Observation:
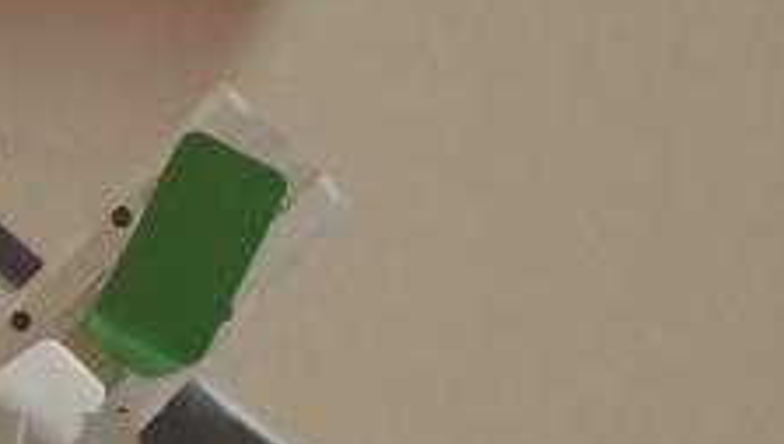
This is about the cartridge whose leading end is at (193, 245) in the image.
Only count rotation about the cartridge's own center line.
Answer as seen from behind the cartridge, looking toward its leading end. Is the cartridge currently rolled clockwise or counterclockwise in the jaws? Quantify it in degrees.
Clockwise, 17 deg
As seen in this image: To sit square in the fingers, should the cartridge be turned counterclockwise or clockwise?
Clockwise
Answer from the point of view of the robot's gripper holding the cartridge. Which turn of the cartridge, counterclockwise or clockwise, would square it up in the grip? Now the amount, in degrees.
Counterclockwise, 17 deg
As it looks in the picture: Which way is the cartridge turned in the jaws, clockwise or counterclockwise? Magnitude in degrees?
Counterclockwise, 17 deg
